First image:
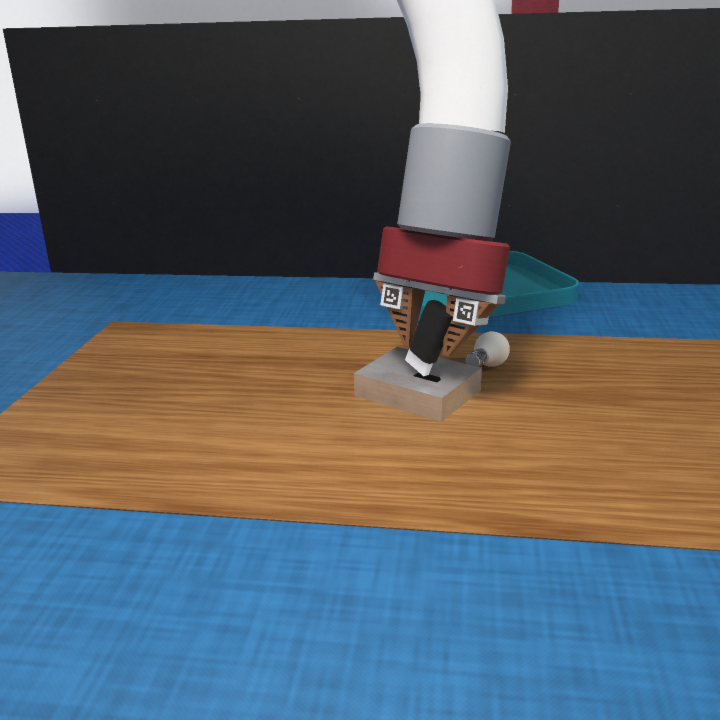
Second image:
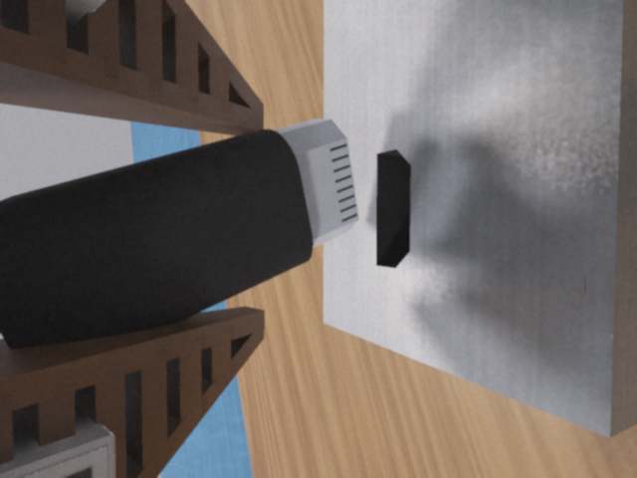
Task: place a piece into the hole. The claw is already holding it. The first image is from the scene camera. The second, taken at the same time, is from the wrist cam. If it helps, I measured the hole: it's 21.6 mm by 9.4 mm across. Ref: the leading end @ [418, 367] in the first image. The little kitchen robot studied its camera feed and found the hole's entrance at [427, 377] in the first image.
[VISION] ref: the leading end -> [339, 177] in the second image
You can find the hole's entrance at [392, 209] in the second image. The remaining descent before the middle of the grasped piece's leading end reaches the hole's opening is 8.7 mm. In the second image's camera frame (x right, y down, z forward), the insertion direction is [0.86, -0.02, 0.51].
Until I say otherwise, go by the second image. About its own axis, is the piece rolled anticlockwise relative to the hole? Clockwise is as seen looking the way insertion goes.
No
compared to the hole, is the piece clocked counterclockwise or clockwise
clockwise
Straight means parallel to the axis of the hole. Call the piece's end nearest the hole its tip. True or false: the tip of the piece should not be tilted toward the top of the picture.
True
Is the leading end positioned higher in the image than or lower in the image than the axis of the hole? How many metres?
Higher, 0.0053 m
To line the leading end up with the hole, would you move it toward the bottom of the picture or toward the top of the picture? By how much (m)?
Down, 0.0053 m
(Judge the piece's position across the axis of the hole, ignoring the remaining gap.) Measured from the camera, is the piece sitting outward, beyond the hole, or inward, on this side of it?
Outward
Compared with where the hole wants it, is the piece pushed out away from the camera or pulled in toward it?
Pushed out
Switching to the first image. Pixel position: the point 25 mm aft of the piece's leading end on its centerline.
[428, 340]
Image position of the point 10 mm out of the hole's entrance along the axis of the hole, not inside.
[428, 364]
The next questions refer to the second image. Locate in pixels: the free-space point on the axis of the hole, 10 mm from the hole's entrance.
[347, 208]
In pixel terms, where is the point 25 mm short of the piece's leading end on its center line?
[211, 224]
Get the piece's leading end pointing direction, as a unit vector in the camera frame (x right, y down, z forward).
[0.81, -0.36, 0.47]
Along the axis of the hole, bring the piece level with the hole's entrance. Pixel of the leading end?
[376, 179]
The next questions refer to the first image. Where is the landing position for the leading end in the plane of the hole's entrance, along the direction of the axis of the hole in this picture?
[418, 377]
